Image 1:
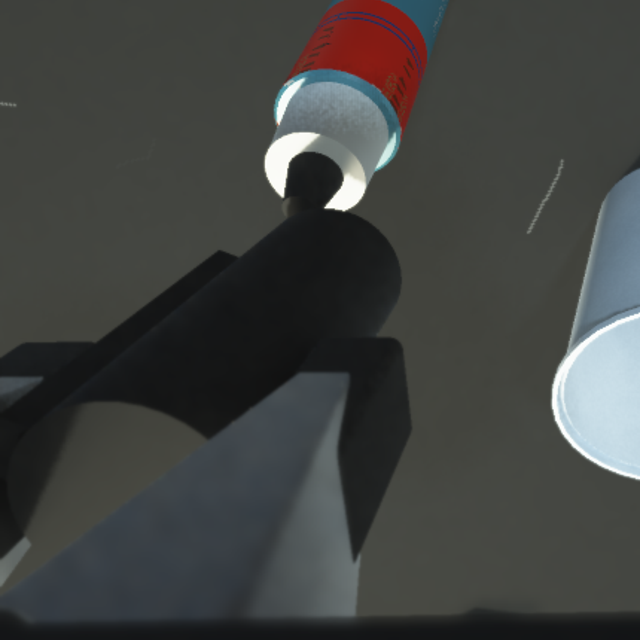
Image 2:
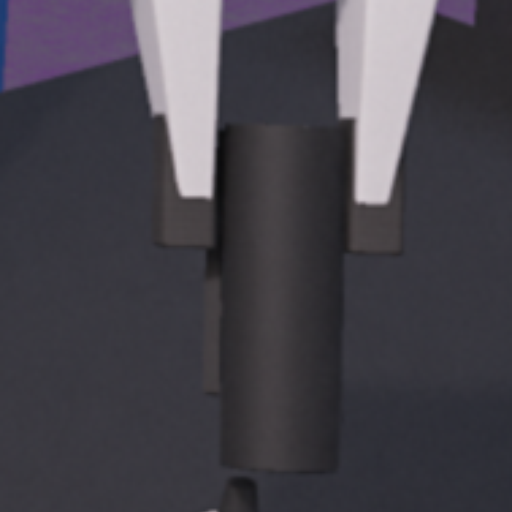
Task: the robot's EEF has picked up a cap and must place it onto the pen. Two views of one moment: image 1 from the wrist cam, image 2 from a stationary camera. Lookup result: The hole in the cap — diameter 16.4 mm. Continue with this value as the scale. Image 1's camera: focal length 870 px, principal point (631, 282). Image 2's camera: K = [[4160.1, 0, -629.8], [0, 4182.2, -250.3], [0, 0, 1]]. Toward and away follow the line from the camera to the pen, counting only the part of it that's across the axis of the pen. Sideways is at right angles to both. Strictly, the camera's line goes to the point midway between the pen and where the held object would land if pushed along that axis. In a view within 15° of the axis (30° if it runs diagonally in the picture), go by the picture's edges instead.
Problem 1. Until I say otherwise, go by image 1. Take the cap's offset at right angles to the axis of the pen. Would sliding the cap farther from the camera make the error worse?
Yes

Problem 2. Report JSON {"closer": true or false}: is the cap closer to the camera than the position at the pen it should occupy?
{"closer": false}

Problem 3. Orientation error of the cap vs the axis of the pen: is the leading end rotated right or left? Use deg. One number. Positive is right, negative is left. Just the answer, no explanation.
+9.7

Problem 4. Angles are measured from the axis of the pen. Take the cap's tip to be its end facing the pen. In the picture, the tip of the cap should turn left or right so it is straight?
left

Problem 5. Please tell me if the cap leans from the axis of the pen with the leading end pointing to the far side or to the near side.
Far side

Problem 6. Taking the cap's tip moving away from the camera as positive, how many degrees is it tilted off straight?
18.4°
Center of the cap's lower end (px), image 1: (333, 273)
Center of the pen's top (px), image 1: (299, 210)
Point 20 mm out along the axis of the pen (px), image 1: (253, 311)
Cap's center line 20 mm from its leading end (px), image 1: (279, 334)
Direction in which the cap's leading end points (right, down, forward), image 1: [-0.01, -0.36, 0.93]
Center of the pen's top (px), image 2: (241, 482)
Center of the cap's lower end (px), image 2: (279, 467)
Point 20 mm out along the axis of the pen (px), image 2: (250, 365)
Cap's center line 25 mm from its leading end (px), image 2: (282, 305)
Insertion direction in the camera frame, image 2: [-0.01, 0.96, 0.28]
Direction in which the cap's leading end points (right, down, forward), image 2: [-0.03, 1.00, -0.08]
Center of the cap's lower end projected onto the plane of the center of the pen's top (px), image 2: (277, 501)
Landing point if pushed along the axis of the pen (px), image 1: (343, 246)
